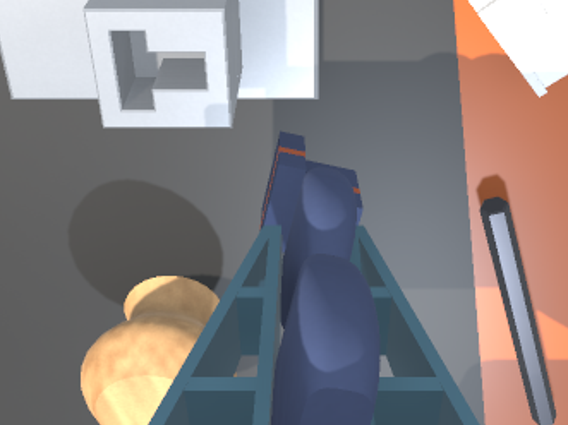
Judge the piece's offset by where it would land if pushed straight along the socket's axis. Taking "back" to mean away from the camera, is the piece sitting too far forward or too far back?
too far back
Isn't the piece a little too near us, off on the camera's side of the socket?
No
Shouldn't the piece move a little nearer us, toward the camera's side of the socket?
Yes
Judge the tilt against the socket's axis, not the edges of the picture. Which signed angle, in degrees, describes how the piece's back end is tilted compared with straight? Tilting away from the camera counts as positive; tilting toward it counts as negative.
-13.2°
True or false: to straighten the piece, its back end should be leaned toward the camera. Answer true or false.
false
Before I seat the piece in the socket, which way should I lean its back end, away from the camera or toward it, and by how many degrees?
Away from the camera, by 13.2 degrees.
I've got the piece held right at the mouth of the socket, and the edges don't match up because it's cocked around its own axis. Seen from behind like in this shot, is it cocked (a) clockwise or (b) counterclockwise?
a
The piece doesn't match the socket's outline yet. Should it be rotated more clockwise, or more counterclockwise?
It should be rotated more counterclockwise.
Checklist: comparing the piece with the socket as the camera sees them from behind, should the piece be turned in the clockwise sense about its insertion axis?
No
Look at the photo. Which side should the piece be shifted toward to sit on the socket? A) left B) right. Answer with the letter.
A
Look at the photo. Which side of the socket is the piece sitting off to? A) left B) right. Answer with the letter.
B
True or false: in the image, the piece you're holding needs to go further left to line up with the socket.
True
